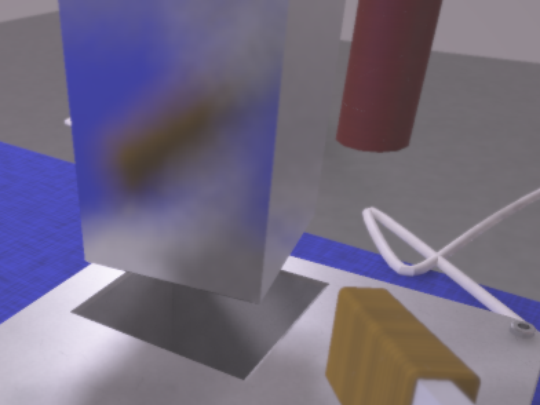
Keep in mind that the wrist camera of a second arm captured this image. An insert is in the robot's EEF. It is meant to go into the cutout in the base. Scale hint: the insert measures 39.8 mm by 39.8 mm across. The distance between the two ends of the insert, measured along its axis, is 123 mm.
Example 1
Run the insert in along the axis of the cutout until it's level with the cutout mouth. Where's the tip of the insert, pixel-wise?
(201, 296)
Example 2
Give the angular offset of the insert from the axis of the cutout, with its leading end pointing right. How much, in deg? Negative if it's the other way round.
+1.3
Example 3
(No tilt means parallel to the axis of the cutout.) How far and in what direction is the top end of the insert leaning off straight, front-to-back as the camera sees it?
3.3° toward the camera
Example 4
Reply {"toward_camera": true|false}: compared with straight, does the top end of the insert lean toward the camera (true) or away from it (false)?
{"toward_camera": true}
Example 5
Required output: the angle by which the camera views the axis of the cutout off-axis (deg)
58.2
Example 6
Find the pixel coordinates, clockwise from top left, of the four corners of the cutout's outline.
(75, 311), (173, 240), (324, 284), (243, 377)
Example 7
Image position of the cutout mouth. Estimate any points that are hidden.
(203, 297)
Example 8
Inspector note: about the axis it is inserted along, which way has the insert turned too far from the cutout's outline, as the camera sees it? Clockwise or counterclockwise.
counterclockwise
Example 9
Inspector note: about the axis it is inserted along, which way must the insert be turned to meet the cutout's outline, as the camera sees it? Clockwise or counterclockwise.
clockwise
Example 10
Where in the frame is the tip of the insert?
(204, 239)
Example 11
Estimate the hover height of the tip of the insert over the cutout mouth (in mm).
15.4
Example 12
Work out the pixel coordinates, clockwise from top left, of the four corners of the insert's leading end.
(90, 262), (164, 191), (310, 218), (256, 303)
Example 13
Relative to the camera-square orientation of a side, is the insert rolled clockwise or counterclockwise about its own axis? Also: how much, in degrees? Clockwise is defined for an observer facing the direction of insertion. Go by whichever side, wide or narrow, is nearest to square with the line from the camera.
21.8° clockwise
